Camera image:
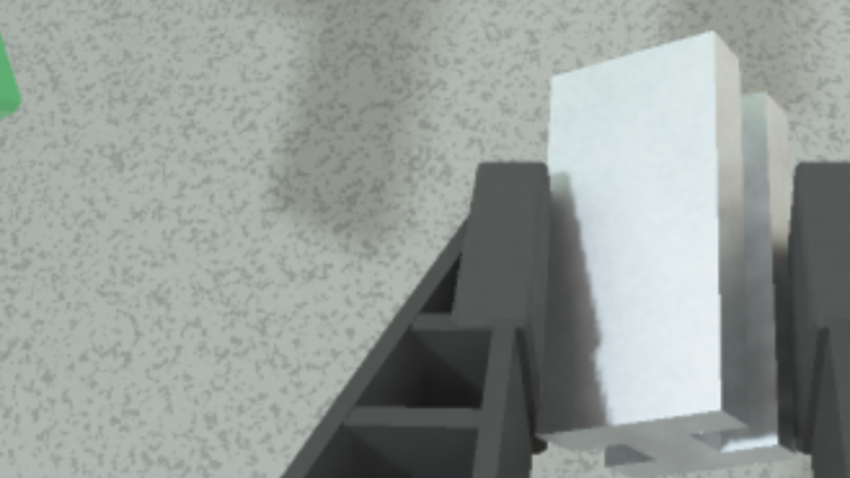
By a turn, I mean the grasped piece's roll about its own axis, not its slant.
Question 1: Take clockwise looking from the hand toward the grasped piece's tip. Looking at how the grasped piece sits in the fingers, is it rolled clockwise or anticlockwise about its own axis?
anticlockwise
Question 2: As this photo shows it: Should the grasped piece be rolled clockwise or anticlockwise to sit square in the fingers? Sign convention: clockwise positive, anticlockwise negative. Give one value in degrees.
27
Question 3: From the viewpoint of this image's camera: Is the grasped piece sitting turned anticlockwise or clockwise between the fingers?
anticlockwise
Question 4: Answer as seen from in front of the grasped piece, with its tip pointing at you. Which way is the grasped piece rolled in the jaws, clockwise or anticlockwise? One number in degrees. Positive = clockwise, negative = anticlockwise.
27
